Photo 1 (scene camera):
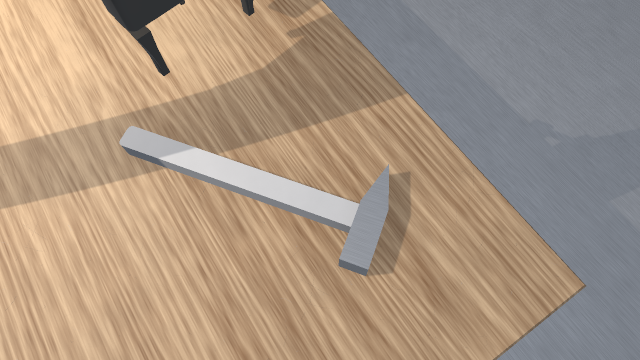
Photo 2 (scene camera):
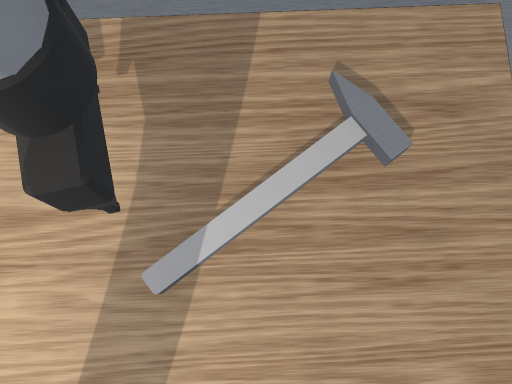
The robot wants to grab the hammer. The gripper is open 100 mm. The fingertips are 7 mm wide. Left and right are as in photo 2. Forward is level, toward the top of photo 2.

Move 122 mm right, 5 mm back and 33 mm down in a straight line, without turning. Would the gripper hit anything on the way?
Yes.
